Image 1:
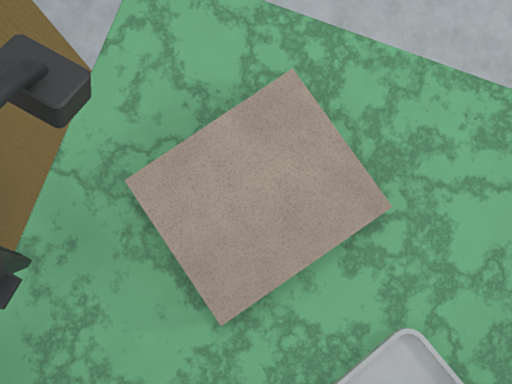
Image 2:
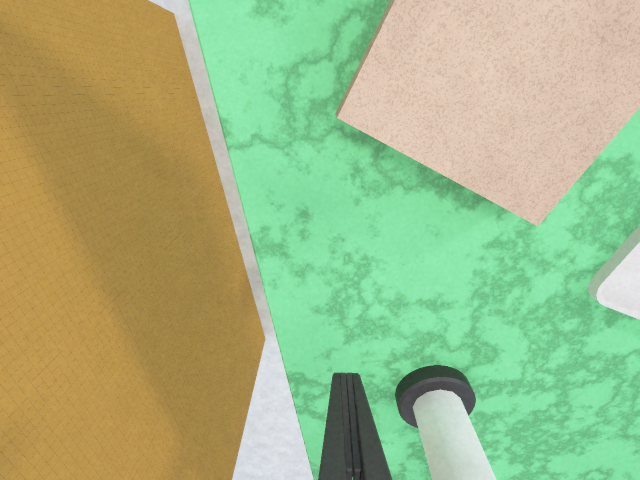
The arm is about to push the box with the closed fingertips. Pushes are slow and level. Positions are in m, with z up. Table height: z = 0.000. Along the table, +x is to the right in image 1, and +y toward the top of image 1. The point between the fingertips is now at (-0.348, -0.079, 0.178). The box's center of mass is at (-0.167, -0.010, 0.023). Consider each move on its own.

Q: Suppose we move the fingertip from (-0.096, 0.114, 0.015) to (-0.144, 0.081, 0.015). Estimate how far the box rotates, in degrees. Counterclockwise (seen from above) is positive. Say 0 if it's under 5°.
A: 10

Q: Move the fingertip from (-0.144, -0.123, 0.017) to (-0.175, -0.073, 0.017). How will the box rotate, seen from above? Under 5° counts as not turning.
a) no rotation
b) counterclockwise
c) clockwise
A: c

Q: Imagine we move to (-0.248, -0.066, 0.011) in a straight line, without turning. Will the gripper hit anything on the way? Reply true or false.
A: true

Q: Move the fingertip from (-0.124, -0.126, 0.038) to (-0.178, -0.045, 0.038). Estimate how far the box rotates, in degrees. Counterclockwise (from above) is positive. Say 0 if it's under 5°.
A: -13

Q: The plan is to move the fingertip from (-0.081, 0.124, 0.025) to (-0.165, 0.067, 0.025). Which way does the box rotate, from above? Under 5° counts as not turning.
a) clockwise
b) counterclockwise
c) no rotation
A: b

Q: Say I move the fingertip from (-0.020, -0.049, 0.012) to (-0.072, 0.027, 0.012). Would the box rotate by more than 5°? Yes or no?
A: Yes

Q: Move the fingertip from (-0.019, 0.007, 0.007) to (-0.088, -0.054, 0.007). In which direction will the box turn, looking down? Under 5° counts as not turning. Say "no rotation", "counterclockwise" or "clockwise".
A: clockwise

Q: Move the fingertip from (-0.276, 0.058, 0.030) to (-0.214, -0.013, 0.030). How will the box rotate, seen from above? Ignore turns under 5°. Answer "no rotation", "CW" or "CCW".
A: CCW

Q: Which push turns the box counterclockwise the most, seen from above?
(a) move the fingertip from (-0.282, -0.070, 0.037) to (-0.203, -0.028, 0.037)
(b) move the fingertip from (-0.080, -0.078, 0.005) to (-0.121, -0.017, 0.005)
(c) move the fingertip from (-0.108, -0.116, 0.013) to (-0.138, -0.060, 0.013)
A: (b)

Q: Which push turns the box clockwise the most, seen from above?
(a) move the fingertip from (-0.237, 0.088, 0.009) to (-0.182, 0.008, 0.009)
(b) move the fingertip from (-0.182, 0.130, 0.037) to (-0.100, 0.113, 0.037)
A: (b)
